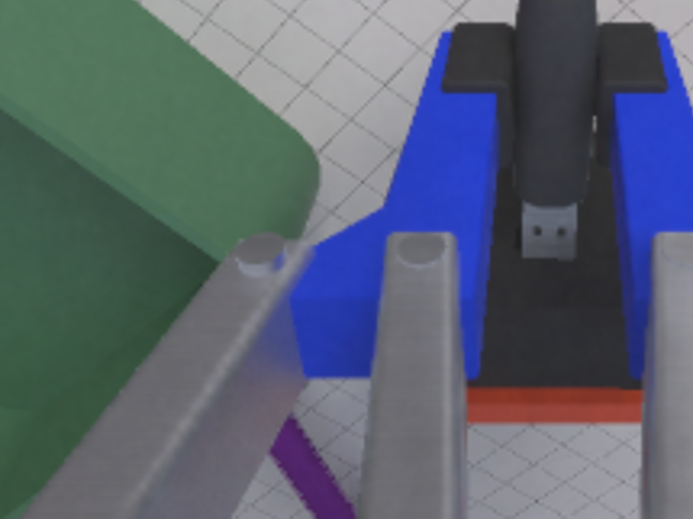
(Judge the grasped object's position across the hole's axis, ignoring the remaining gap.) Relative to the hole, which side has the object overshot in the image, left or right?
Right
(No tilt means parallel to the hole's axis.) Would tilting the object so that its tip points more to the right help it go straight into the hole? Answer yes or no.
yes
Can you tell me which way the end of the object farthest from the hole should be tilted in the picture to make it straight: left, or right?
Left
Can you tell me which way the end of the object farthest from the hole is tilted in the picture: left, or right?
Right
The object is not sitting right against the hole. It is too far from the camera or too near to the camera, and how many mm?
Too near to the camera, by 3 mm.
